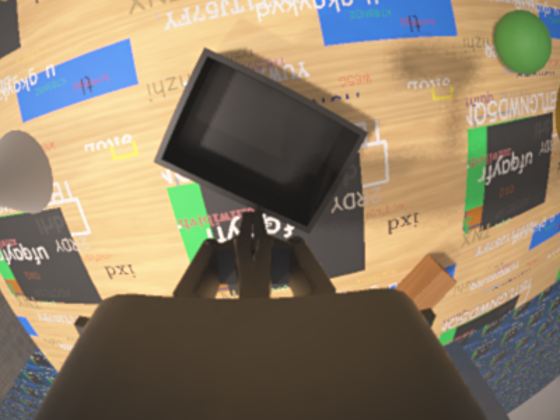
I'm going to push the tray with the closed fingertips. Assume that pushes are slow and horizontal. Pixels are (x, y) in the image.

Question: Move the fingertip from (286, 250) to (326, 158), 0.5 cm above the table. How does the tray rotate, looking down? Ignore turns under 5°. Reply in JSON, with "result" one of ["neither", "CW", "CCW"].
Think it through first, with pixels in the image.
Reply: In the image, it goes mostly up.
The center of mass is at (259, 139).
The push's line passes right of the center of mass.
Pushing up, right of the center of mass, turns it counterclockwise.
Answer: {"result": "CCW"}
